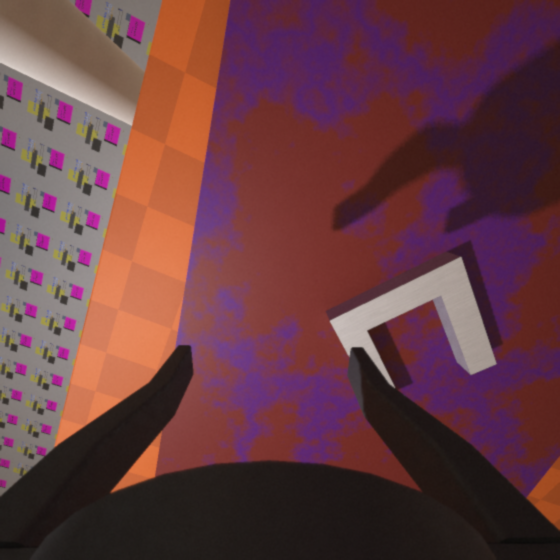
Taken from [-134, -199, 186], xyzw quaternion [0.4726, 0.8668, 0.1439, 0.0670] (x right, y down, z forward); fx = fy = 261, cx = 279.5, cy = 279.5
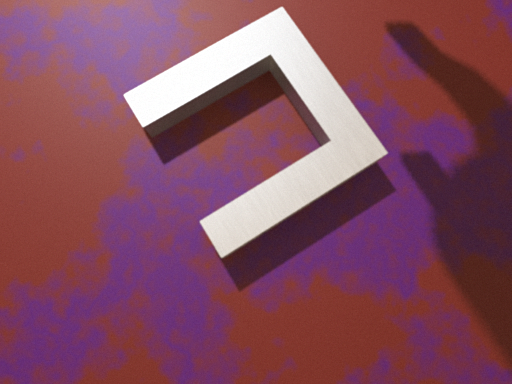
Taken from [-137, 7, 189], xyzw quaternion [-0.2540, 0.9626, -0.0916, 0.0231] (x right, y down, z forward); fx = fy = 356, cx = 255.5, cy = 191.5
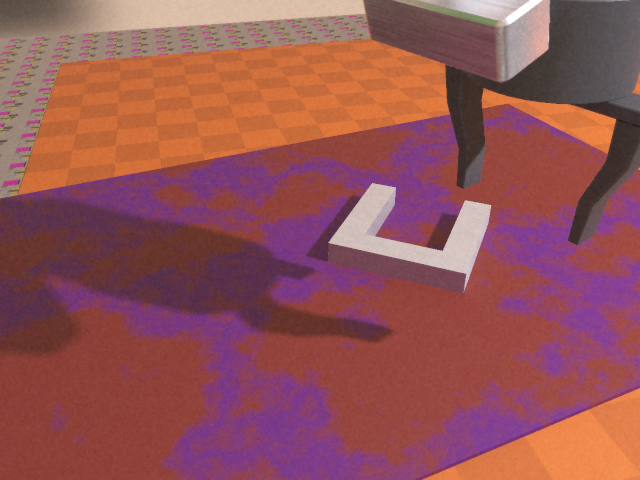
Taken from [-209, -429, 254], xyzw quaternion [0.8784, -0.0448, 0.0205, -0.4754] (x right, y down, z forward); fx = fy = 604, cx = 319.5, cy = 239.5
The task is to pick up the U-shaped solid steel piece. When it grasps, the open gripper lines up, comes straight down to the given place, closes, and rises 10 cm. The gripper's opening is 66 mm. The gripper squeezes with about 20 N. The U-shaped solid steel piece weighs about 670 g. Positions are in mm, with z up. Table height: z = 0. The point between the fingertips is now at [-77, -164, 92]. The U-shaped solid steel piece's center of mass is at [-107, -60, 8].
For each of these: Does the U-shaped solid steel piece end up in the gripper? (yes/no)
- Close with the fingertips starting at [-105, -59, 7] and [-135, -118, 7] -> yes
